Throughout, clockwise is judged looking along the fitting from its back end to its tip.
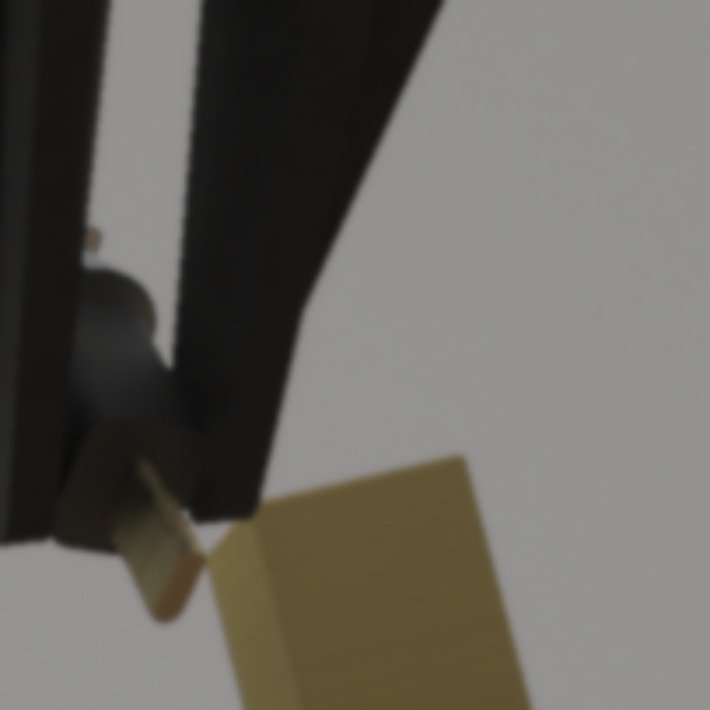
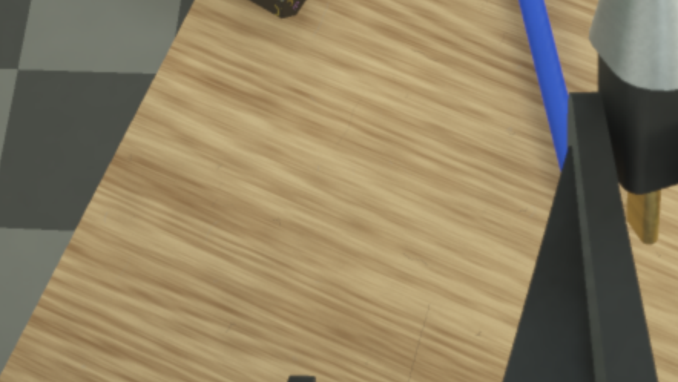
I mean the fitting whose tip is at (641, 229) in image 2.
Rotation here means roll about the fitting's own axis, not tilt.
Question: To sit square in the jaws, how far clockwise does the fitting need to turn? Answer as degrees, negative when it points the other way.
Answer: 18.5

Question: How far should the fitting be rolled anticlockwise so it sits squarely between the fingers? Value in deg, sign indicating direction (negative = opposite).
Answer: -18.5
